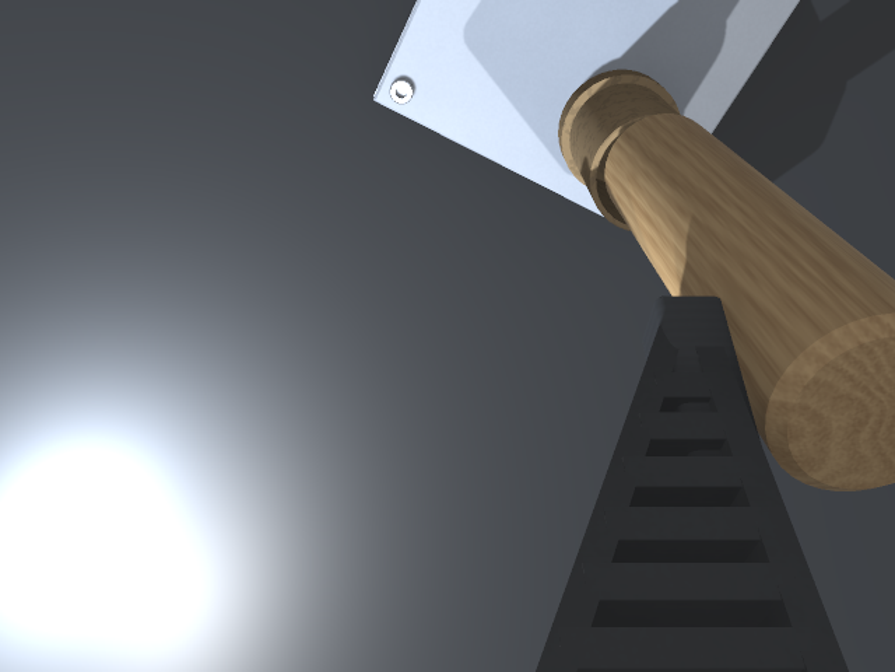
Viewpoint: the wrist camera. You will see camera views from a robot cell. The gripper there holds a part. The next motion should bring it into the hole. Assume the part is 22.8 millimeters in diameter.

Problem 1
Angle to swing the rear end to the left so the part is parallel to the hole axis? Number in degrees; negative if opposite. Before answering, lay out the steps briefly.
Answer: Tip at [657, 167]
50 mm back along its center line: [741, 260]
If it were straight, that would be at [733, 262]
The difference has a component of 7.1 px to the right
At about 6.57 px/mm, that's 7.1 / 6.57 = 1.1 mm
Its rear end leans asin(1.1 / 50) = 1° that way, so its tip points to the left
Final answer: 1

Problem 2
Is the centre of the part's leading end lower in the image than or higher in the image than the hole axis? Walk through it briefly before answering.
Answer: Tip at [657, 167], hole at [650, 176]
Gap along the axis ≈ 4.5 mm
Pushed straight in, it lands at [653, 161]
Its miss has a component of 15.4 px toward the top of the picture
Scale that way ≈ 4.63 px/mm
Offset = 15.4 / 4.63 = 3.3 mm
Final answer: Higher

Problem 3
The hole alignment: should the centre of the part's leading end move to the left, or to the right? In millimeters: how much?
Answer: 0.1 mm left

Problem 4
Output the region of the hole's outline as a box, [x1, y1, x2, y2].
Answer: [596, 121, 706, 227]

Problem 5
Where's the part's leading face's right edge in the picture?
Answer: [704, 166]

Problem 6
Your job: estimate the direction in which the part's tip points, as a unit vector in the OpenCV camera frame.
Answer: [-0.02, -0.47, 0.88]

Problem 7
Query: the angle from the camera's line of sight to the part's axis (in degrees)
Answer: 22
